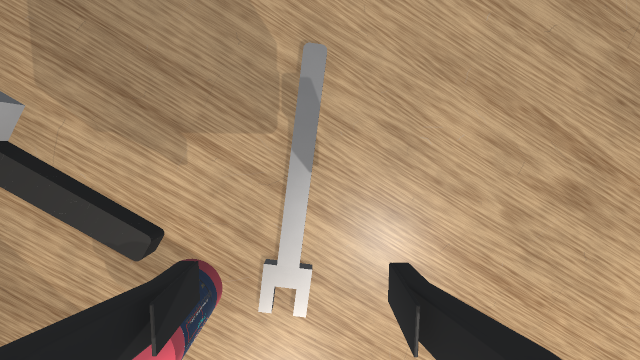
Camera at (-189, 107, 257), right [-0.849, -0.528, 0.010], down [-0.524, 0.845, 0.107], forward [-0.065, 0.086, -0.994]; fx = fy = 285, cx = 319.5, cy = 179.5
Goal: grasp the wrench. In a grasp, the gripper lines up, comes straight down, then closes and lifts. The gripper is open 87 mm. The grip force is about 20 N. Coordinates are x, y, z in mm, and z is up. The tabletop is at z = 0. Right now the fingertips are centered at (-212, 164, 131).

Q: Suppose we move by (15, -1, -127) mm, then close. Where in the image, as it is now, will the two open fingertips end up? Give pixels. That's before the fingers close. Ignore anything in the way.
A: (243, 206) and (340, 206)

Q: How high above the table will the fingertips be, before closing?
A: 4 mm

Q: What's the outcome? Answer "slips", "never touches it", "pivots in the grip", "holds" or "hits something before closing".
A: holds
